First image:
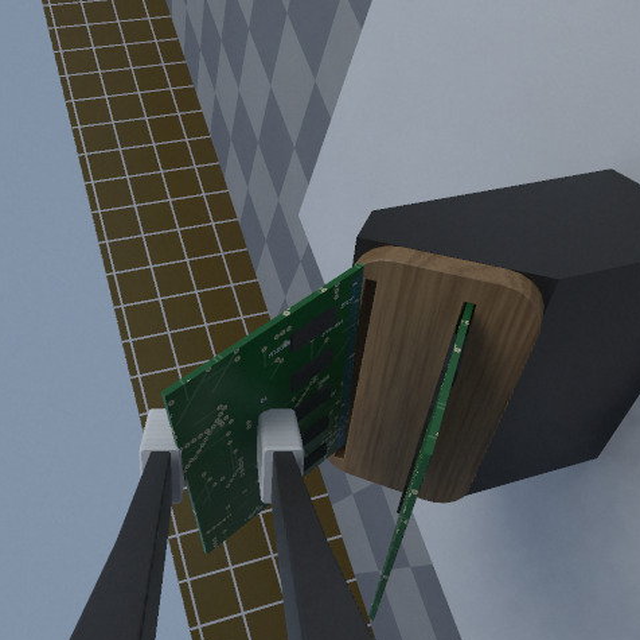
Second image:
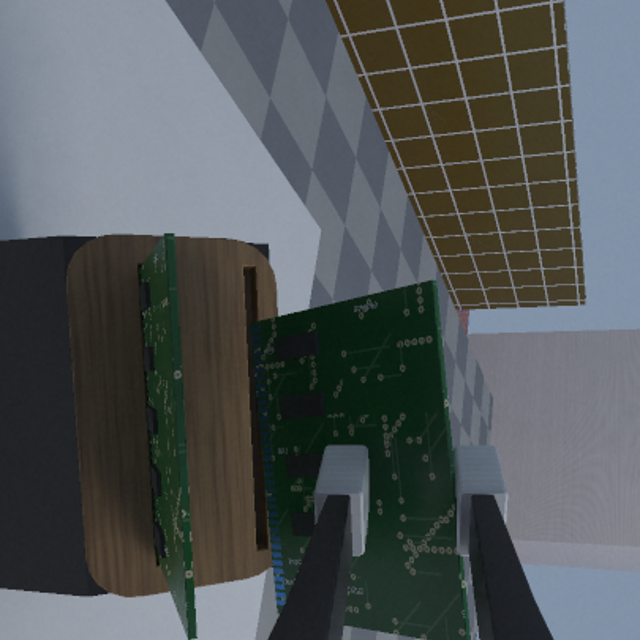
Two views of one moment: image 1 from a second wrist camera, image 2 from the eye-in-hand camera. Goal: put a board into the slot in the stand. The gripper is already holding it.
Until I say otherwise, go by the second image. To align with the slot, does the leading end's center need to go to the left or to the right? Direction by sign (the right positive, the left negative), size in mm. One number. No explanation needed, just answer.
-0.1

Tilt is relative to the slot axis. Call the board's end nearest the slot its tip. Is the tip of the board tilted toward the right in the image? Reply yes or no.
no

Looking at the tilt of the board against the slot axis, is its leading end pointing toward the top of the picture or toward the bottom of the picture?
Down

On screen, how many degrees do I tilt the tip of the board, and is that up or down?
7°, up

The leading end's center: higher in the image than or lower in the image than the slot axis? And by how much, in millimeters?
13.8 mm lower

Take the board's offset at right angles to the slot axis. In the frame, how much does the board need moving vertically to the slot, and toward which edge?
13.8 mm, toward the top edge
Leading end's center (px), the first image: (351, 367)
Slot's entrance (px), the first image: (353, 382)
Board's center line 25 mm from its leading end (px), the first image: (285, 416)
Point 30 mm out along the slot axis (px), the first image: (321, 452)
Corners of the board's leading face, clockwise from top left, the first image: (359, 267), (364, 270), (345, 441), (342, 438)
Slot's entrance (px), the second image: (255, 410)
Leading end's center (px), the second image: (265, 468)
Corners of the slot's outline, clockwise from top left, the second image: (243, 267), (254, 267), (267, 547), (256, 549)
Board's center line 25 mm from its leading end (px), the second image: (336, 466)
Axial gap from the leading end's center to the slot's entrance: 8.9 mm
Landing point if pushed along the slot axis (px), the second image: (257, 463)
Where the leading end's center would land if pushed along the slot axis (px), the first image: (360, 348)

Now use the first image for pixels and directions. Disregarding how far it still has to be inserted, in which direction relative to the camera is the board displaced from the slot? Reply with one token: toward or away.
toward

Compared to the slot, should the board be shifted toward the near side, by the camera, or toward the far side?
Toward the far side, 13.6 mm.
